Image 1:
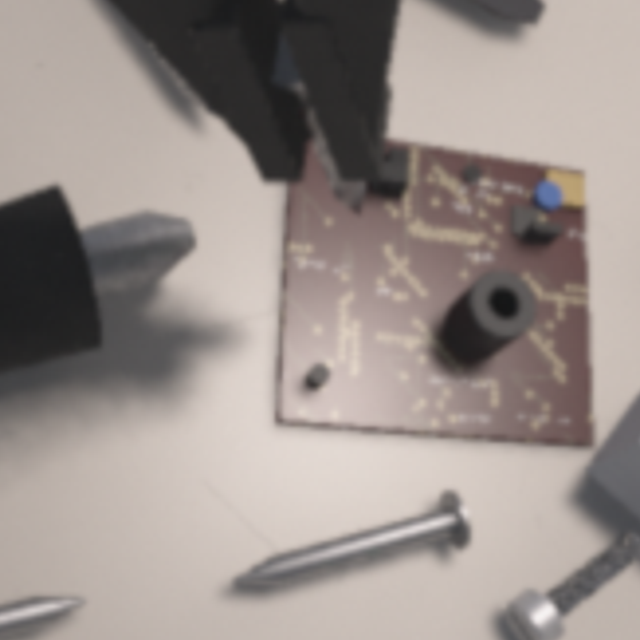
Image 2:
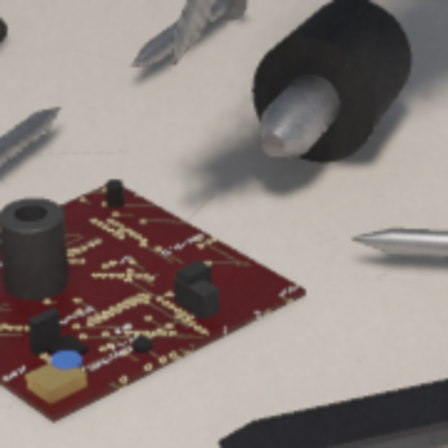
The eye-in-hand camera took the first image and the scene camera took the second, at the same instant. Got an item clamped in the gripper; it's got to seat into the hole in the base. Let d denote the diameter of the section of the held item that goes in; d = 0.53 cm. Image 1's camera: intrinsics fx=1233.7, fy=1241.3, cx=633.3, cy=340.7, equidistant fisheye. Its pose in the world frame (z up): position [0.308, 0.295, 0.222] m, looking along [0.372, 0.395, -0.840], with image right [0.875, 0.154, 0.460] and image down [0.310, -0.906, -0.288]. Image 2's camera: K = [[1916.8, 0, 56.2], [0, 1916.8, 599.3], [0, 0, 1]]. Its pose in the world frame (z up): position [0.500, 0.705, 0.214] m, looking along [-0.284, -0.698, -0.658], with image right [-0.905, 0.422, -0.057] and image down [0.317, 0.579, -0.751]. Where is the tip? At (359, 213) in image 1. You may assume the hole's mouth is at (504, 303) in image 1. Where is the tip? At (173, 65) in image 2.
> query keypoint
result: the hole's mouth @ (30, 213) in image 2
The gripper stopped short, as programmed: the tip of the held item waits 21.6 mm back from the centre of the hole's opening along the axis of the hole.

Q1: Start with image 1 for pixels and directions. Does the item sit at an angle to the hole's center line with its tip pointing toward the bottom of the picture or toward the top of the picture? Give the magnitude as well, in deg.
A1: Down, 5°
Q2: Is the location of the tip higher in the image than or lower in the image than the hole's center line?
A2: Higher
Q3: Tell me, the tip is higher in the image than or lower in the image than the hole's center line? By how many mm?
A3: Higher, 2.5 mm
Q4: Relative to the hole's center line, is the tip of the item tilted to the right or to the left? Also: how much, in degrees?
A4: Right, 27°
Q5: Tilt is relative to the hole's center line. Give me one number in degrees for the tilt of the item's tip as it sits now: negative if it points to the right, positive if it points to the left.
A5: -27°
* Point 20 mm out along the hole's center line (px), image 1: (546, 266)
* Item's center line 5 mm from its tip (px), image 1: (353, 197)
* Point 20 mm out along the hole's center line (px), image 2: (24, 122)
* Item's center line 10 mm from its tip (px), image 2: (193, 18)
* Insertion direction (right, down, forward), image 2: [0.06, 0.75, 0.66]
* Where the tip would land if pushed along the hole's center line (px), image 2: (174, 162)
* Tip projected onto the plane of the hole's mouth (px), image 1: (327, 259)
